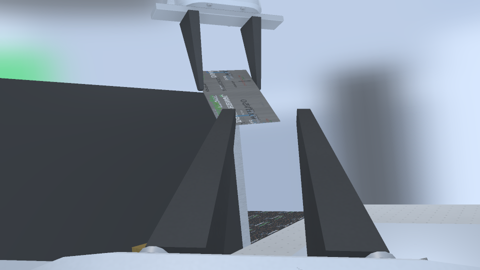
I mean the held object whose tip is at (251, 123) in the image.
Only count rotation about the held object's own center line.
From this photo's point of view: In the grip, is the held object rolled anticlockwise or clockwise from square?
anticlockwise
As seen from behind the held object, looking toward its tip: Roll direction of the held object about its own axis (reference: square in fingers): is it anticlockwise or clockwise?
clockwise
